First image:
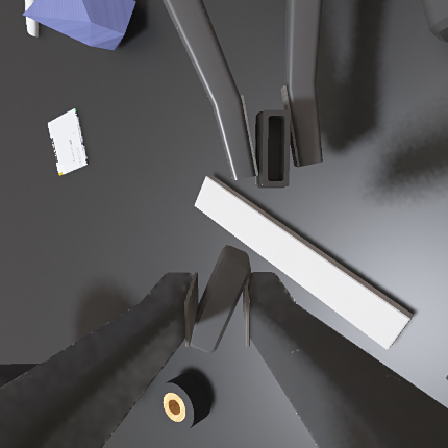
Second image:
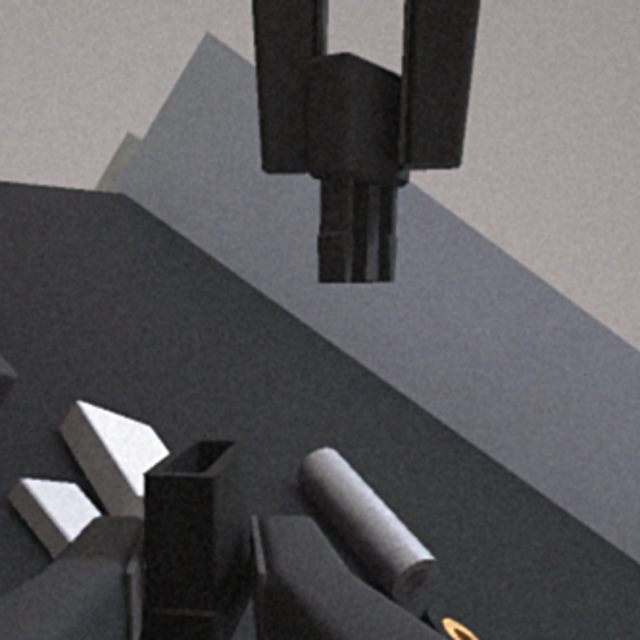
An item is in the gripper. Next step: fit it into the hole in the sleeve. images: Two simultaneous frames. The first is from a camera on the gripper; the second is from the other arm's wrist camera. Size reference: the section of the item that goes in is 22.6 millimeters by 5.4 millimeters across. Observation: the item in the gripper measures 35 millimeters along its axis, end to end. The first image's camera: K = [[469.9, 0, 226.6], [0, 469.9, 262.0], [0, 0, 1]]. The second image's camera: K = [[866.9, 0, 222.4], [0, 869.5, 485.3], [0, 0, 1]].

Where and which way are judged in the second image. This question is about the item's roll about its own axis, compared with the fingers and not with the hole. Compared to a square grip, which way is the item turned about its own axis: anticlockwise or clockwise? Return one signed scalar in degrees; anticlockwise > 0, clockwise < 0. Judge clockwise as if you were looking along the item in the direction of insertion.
-23
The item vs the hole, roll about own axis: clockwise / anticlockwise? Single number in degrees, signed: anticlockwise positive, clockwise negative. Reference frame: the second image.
-23
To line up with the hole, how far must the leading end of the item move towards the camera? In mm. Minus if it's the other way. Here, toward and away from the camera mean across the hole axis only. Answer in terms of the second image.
38.8
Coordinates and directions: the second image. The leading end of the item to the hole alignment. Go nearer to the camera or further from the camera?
Nearer
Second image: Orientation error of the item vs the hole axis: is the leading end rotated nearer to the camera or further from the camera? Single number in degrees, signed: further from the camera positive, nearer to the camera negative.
0
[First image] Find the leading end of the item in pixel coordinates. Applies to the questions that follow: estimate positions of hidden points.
(221, 275)
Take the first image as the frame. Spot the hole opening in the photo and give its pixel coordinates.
(276, 148)
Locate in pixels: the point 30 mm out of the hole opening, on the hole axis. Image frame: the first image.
(285, 145)
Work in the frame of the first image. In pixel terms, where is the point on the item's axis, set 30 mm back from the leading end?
(219, 301)
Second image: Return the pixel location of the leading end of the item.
(357, 283)
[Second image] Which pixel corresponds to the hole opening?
(201, 455)
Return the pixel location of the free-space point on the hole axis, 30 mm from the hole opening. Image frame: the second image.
(197, 239)
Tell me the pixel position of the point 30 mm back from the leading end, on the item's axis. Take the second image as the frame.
(362, 103)
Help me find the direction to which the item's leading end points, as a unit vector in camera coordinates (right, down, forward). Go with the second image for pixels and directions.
[0.01, 0.97, 0.23]
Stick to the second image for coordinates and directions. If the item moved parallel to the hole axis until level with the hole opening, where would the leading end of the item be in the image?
(354, 414)
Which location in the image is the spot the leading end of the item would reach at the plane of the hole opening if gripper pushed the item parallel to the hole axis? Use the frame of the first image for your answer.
(222, 261)
